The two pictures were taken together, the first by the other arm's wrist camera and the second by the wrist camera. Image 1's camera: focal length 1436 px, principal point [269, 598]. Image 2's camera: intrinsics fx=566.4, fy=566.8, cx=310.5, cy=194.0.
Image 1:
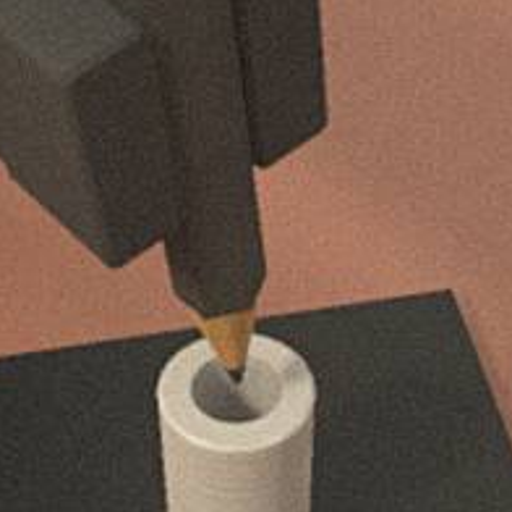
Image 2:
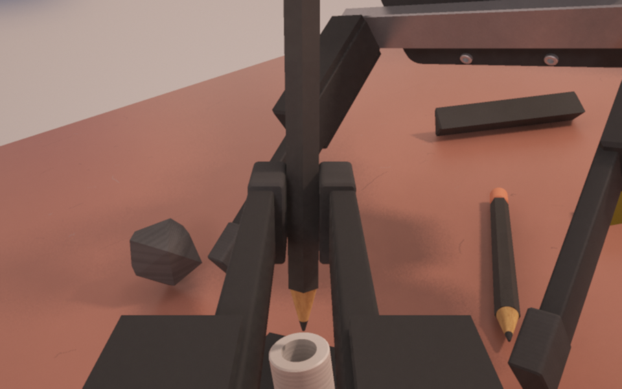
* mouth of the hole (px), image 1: [236, 388]
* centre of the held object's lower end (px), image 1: [237, 381]
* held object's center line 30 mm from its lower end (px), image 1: [196, 146]
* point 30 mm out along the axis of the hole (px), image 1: [231, 146]
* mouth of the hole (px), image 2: [298, 350]
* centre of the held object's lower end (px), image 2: [303, 330]
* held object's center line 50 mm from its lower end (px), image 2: [302, 146]
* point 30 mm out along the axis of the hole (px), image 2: [283, 247]
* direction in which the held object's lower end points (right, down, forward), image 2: [0.00, 0.92, 0.38]
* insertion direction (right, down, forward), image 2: [0.12, 0.92, 0.37]
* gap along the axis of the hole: 4 mm
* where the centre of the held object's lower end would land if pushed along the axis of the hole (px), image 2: [305, 343]
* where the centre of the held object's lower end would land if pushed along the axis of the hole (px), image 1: [238, 410]
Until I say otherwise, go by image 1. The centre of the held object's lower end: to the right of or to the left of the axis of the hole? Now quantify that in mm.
0 mm
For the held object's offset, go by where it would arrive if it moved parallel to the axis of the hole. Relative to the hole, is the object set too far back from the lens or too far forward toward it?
Too far forward toward the lens, 3 mm.
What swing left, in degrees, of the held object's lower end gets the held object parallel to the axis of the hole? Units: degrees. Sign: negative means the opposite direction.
6
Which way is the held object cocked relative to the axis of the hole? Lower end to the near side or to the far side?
far side
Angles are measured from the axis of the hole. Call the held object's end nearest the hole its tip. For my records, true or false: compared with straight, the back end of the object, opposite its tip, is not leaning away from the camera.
True
